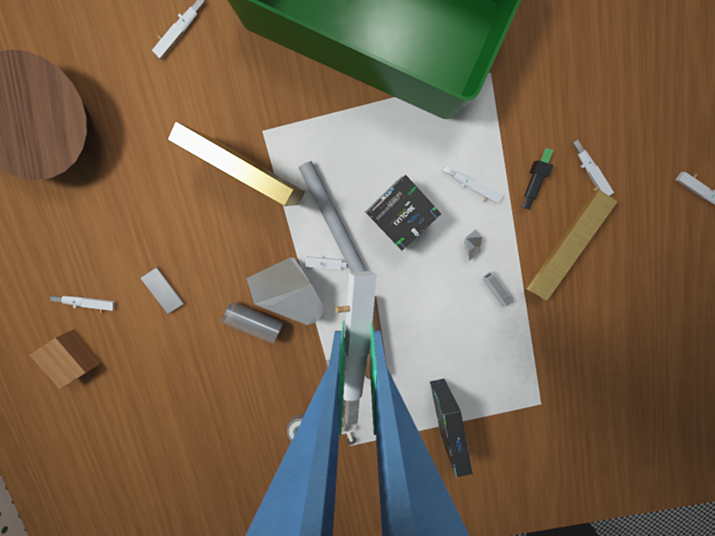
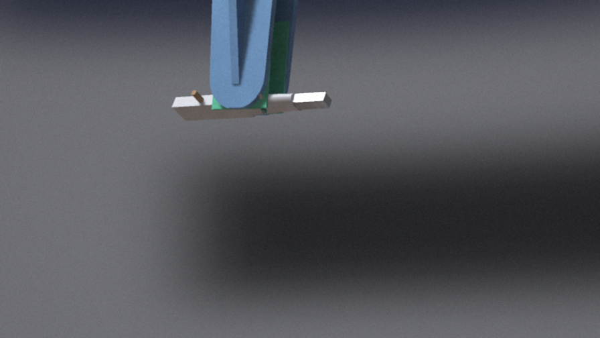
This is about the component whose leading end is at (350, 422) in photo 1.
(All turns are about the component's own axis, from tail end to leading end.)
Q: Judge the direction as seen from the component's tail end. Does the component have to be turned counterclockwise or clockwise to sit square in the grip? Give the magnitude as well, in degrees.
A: 25° clockwise
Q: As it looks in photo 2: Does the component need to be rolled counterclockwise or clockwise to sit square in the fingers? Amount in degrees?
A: 25° counterclockwise
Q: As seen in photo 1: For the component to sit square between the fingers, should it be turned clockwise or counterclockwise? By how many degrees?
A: 25° clockwise
